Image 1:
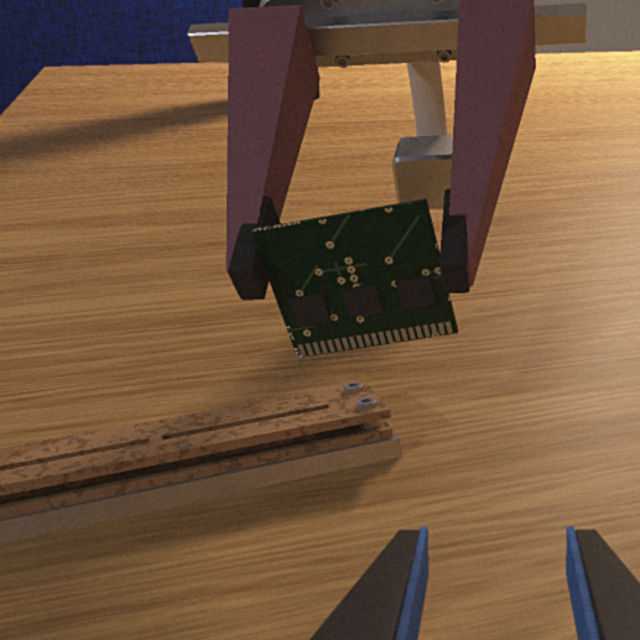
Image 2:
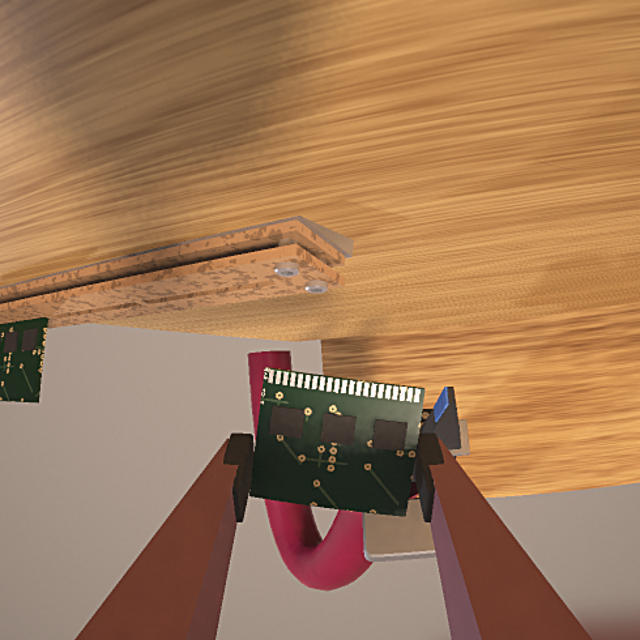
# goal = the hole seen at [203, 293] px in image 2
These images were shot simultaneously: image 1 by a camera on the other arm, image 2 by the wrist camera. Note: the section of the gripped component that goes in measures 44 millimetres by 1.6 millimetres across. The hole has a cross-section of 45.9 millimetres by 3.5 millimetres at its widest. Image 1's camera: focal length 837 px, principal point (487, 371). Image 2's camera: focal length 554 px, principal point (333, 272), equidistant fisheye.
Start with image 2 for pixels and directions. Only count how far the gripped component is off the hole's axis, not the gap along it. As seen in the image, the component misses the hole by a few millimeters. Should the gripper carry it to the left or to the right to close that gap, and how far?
To the left, 39.7 mm
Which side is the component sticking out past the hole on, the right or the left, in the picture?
right
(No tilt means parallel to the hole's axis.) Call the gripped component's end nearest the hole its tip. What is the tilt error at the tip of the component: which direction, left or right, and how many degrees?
Right, 6°
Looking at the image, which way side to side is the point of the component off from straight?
Right
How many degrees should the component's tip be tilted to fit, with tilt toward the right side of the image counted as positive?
-6°
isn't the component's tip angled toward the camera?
yes
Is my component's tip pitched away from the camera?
No.
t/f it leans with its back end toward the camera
false
